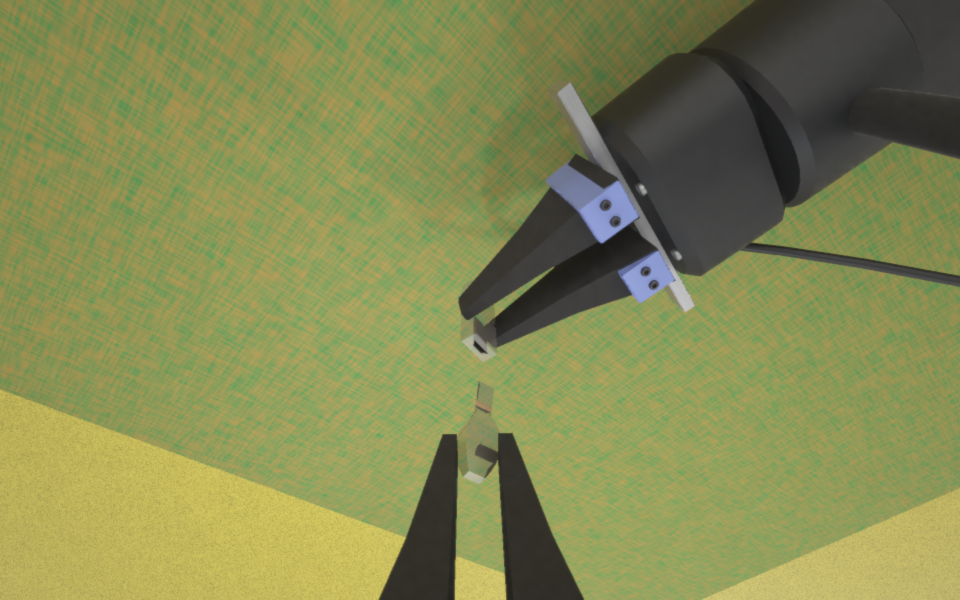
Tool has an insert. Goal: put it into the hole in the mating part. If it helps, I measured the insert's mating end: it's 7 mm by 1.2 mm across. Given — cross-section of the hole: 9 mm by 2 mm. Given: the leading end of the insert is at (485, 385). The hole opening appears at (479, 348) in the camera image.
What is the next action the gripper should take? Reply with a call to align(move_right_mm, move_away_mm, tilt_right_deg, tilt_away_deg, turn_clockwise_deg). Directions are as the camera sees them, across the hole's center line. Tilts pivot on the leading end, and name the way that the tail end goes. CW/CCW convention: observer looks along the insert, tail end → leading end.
align(-2.4, -5.9, 6, 5, 25)
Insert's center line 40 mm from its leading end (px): (475, 469)
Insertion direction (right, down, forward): [-0.01, -0.59, 0.81]
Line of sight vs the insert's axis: 42°
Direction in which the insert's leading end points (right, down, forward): [0.09, -0.52, 0.85]
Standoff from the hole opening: 16 mm
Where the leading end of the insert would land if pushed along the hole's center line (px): (484, 358)
